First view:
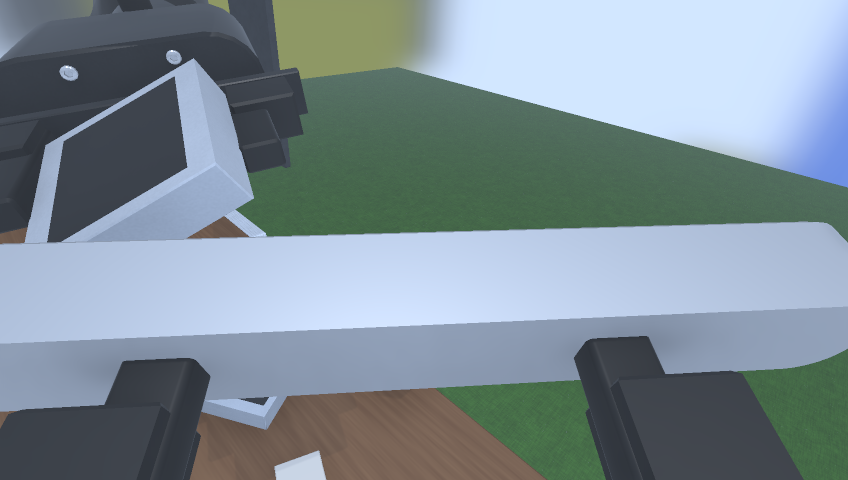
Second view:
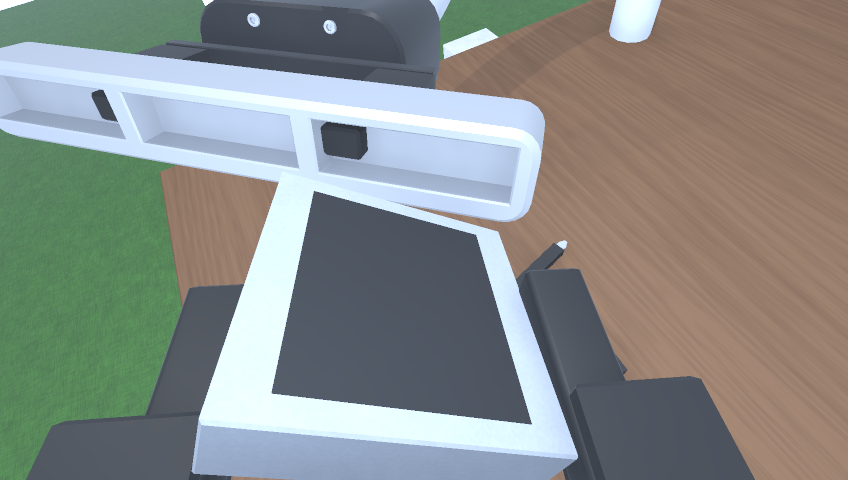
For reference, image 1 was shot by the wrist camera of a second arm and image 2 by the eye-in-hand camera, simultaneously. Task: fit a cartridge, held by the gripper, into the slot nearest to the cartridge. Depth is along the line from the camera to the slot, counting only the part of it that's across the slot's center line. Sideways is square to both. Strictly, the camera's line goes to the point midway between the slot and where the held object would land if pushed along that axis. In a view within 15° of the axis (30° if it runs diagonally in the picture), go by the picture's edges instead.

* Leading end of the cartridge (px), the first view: (142, 237)
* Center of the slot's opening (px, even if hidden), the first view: (92, 275)
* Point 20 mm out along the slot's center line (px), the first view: (127, 210)
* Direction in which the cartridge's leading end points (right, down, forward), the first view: [0.42, 0.70, -0.58]
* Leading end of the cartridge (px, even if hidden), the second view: (389, 225)
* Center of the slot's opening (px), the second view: (408, 162)
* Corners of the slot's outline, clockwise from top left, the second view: (309, 120), (518, 149), (508, 204), (318, 172)
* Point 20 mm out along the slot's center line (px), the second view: (385, 198)
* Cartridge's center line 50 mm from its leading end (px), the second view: (396, 396)
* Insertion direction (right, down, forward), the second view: [0.27, -0.60, 0.75]
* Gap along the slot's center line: 19.1 mm
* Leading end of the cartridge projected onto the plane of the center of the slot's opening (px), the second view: (410, 190)
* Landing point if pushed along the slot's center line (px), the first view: (113, 297)
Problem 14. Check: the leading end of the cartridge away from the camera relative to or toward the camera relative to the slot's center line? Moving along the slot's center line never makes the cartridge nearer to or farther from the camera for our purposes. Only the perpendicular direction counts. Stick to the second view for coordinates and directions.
Away
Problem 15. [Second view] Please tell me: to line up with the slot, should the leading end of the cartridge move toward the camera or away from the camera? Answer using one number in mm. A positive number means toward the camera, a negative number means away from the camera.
8.2
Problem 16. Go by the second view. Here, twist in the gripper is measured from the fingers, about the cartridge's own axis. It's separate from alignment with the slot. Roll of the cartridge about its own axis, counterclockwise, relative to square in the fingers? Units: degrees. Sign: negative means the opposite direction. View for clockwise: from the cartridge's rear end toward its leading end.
-21
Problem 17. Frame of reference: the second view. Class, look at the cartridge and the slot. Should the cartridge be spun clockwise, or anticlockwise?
anticlockwise
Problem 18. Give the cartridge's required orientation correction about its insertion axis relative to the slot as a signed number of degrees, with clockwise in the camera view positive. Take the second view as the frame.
-21°
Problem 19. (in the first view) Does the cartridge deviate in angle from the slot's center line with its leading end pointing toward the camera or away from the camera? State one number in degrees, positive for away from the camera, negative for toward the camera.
-14
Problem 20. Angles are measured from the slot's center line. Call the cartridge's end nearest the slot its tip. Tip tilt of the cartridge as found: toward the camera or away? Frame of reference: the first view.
As found, the tip is tilted 14° toward the camera.
